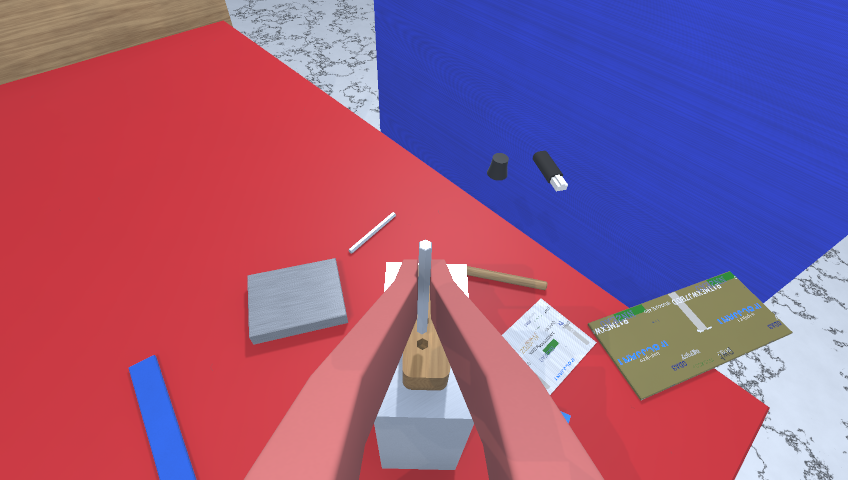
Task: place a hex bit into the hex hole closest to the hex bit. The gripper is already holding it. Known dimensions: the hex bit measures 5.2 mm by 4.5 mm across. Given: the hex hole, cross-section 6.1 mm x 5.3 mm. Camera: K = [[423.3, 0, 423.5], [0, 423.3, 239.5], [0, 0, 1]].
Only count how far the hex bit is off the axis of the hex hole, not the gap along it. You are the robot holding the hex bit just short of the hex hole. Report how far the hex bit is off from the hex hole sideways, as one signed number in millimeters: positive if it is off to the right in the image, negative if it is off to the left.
-1 mm
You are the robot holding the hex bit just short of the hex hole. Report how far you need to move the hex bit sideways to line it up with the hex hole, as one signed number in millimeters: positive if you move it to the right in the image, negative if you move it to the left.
+1 mm
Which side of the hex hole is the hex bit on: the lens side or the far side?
the far side
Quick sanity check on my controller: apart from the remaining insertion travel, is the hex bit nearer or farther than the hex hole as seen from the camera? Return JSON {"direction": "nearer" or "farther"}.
{"direction": "farther"}
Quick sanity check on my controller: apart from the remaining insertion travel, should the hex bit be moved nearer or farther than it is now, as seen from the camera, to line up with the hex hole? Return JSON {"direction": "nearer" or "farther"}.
{"direction": "nearer"}
